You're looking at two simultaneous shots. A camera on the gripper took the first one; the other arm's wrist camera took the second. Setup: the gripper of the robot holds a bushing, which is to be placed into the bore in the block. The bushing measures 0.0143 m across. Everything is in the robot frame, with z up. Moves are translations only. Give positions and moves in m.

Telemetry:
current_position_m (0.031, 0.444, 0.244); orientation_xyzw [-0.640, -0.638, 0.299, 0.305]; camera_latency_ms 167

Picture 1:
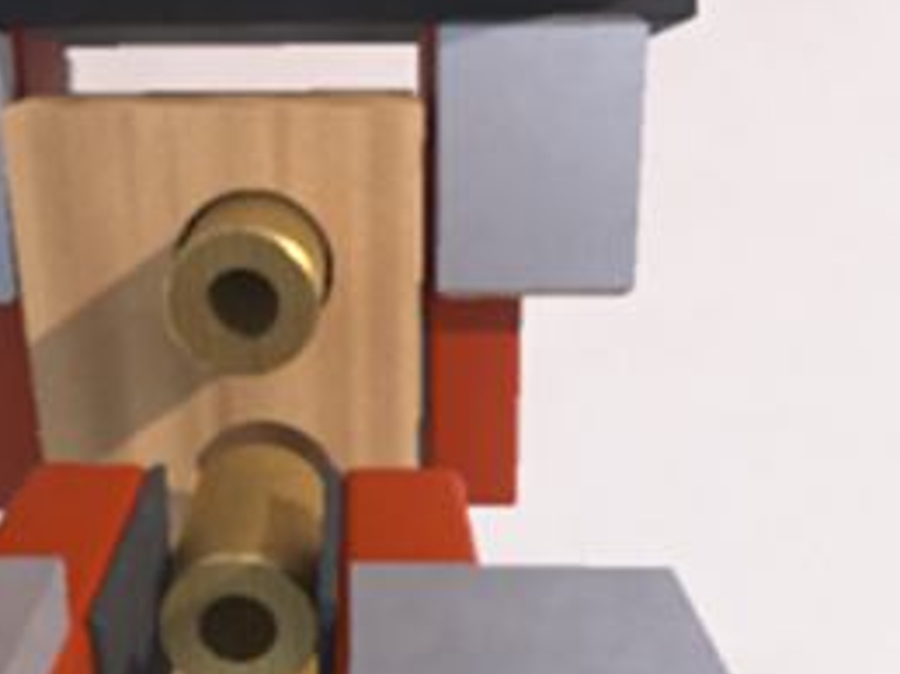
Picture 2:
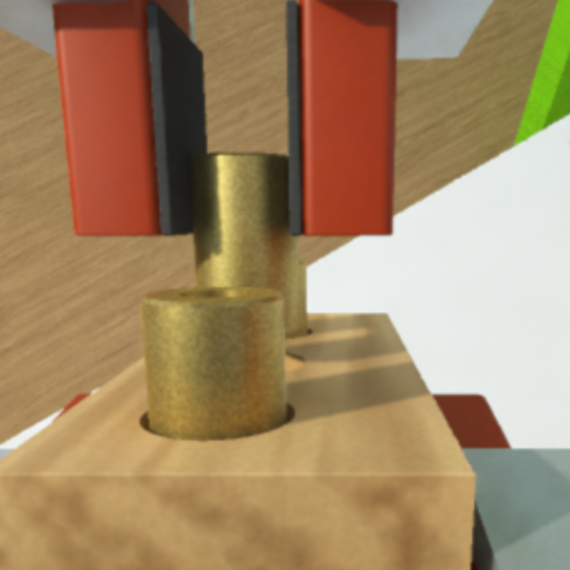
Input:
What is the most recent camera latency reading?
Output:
167 ms
